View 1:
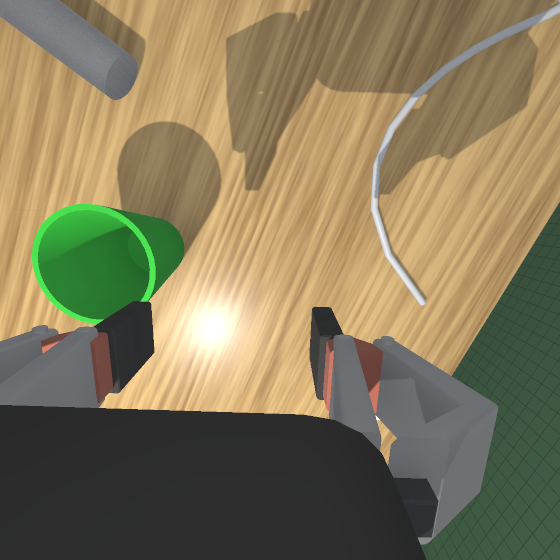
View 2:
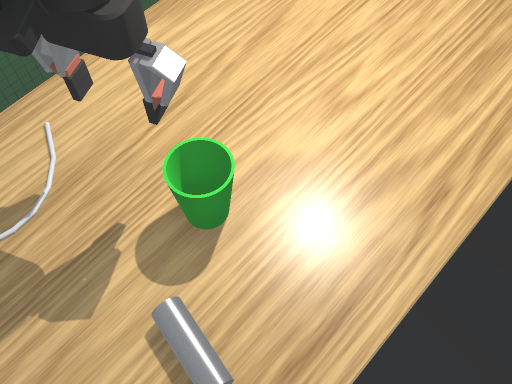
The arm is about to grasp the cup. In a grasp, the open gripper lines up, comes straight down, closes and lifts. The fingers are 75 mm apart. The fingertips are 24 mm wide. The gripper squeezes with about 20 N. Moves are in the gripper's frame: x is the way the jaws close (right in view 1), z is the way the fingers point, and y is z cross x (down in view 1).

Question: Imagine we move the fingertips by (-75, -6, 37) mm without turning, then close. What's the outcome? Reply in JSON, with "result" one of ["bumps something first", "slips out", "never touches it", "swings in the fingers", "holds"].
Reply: {"result": "never touches it"}

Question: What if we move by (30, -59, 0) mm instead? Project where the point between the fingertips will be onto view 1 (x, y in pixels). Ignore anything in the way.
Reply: (301, 204)

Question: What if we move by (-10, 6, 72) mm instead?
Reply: (234, 298)

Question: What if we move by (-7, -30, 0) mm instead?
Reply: (216, 269)

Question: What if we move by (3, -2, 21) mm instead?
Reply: (243, 312)

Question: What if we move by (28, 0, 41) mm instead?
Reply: (288, 305)

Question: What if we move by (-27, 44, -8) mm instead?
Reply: (173, 420)

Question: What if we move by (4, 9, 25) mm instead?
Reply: (245, 328)

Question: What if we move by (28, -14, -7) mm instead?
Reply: (291, 310)
